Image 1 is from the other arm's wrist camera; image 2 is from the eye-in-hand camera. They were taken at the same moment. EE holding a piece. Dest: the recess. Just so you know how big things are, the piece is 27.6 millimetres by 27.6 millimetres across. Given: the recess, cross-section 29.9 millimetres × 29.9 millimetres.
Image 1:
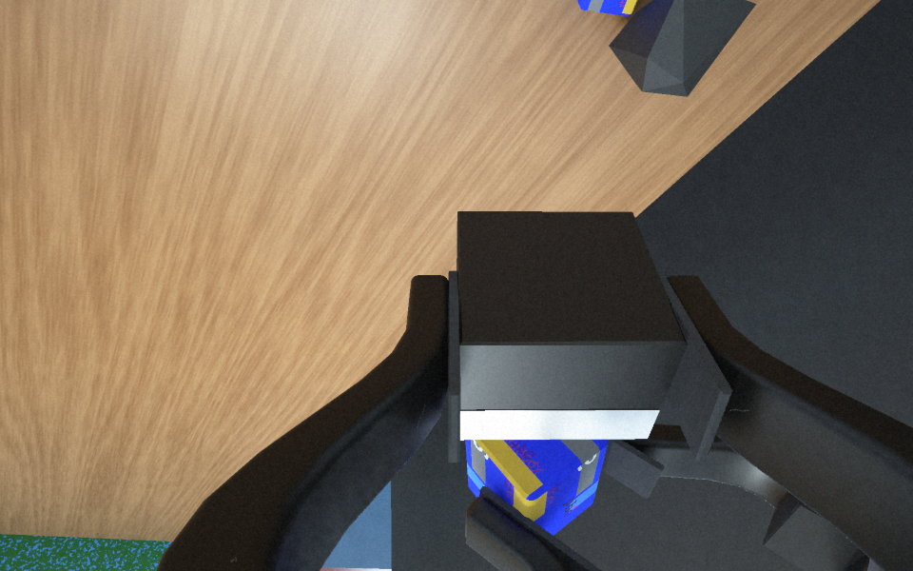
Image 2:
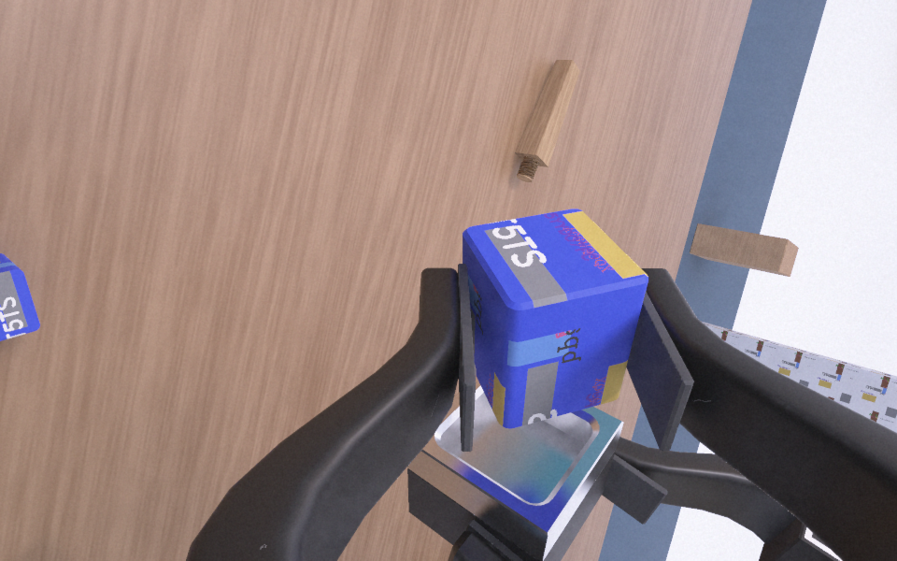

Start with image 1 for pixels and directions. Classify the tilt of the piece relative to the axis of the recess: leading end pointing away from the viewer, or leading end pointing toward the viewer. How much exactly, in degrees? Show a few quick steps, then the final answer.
Leading end at x=535, y=430
30 mm back along its center line: x=530, y=488
If it were straight, that would be at x=524, y=488
The difference has a component of 1.3 px away from the viewer
At about 3.16 px/mm, that's 1.3 / 3.16 = 0.4 mm
Its tail end leans asin(0.4 / 30) = 1° that way, so its leading end points toward the viewer
Answer: Toward, 1°

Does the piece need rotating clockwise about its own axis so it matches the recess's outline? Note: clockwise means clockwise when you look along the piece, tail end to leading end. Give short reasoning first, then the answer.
Across its leading end, its midline runs from x=503, y=397 to x=570, y=467
Matched to the recess, that would run from x=529, y=389 to x=541, y=477
So it's rolled about 35° clockwise
Answer: No

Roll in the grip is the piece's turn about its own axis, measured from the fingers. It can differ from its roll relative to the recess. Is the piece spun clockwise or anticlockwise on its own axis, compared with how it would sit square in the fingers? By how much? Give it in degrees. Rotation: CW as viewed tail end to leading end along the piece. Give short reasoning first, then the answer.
Across its leading end, its midline runs from x=503, y=397 to x=570, y=467
Square in the fingers, that would run from x=494, y=406 to x=579, y=457
So it's rolled about 17° anticlockwise
Answer: Anticlockwise, 17°

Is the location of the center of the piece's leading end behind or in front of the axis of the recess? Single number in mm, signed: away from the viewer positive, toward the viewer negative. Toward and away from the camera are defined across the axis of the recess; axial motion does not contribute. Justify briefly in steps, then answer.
Image 1: leading end at x=535, y=430, recess at x=541, y=365
Image 2: leading end at x=536, y=370, recess at x=518, y=430
Let g be the gap along the axis, d the offset away from image 1's camera, and s the offset to the right in image 1
s ≈ 1.3 mm
In image 1 it looks 16.6 mm out along the axis: 0.64 g - 0.76 d + 0.01 s = 16.6
In image 2 it looks 2.3 mm across the axis (right is positive): -0.98 d - 0.19 s = 2.3
Solving: g = 22.8 mm, d = -2.6 mm
Answer: -2.6

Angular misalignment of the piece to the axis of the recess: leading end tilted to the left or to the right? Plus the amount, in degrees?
Left, 3°

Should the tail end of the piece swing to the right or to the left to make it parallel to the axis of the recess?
Left

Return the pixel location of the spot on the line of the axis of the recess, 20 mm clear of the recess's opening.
x=532, y=415

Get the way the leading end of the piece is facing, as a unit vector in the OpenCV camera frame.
[-0.04, -0.74, -0.67]

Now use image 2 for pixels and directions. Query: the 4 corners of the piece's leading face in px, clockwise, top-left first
x=464, y=345, x=562, y=322, x=617, y=398, x=504, y=429

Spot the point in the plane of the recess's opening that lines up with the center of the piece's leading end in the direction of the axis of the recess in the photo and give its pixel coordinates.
x=526, y=437

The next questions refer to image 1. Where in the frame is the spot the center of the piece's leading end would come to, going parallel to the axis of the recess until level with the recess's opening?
x=545, y=375
